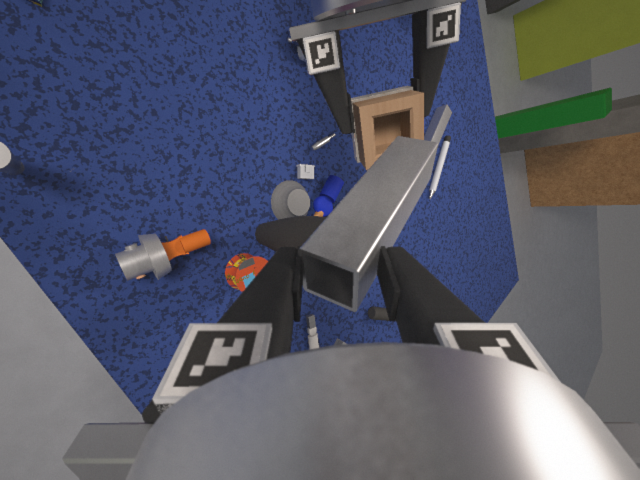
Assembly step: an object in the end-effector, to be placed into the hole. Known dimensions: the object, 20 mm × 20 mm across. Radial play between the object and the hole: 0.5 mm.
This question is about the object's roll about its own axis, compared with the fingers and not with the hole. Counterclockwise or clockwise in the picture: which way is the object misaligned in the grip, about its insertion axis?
counterclockwise

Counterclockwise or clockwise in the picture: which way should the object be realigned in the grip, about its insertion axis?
clockwise

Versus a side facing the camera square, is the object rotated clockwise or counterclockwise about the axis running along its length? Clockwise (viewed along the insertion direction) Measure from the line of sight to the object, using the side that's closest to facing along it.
counterclockwise

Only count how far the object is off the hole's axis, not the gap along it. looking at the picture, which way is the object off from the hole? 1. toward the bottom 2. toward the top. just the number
1

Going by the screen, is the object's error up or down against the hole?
The error is down on the screen.

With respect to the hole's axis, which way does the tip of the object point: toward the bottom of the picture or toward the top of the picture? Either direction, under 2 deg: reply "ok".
up

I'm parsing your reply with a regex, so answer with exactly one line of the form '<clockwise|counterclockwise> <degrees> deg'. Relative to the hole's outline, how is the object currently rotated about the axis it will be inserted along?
clockwise 10.5 deg

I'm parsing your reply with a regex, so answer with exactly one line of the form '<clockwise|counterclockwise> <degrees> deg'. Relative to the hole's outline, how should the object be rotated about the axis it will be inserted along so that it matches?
counterclockwise 10.5 deg

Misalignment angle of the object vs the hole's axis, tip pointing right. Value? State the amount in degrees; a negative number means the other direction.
34.2

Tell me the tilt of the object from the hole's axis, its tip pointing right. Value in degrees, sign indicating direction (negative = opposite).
34.2
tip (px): [413, 158]
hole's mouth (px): [393, 133]
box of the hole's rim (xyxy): [373, 110, 411, 155]
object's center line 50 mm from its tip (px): [375, 213]
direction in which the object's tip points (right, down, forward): [0.50, -0.60, 0.63]
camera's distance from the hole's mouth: 18.6 cm
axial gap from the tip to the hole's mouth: 32 mm
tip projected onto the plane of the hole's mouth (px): [394, 143]
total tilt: 36.5 deg
